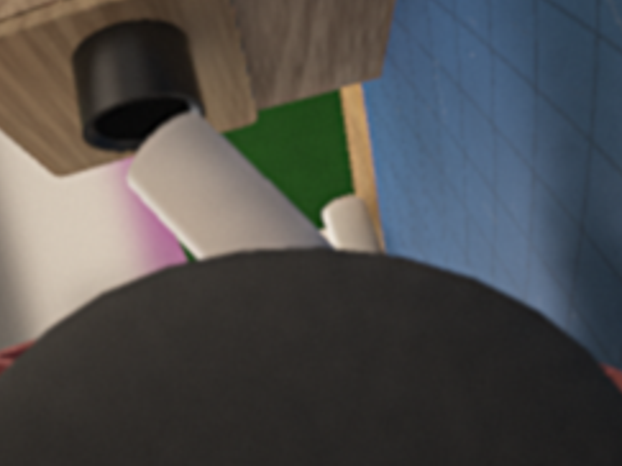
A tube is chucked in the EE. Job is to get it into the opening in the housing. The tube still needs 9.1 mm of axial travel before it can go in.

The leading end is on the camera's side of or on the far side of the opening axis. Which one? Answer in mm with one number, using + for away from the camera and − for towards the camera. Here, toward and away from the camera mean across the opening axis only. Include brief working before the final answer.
Leading end at (165, 151), opening at (144, 125)
Gap along the axis ≈ 9.1 mm
Pushed straight in, it lands at (159, 120)
Its miss has a component of 1.0 px towards the camera
Scale that way ≈ 1.58 px/mm
Offset = 1.0 / 1.58 = 0.6 mm
So: -0.6
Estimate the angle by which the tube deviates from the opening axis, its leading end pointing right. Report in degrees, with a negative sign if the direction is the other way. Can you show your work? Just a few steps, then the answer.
Leading end at (165, 151)
30 mm back along its center line: (243, 229)
If it were straight, that would be at (190, 258)
The difference has a component of 57.4 px right
At about 3.96 px/mm, that's 57.4 / 3.96 = 14.5 mm
Its tail end leans asin(14.5 / 30) = 29° that way, so its leading end points left
So: -29
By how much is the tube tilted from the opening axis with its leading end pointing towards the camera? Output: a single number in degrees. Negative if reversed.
-4
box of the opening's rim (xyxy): [95, 100, 192, 147]
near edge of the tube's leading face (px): (160, 128)
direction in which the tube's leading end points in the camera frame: [-0.70, -0.68, 0.22]
